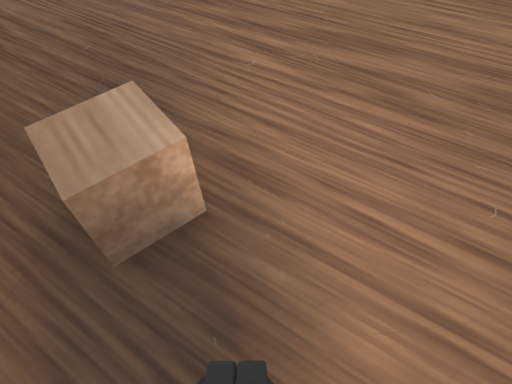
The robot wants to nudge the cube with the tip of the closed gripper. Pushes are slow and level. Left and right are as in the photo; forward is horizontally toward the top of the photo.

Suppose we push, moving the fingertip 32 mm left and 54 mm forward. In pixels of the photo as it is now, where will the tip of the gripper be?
(147, 205)

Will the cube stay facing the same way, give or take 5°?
Yes.

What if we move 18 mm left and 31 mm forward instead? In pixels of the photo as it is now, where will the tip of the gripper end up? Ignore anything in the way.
(179, 266)
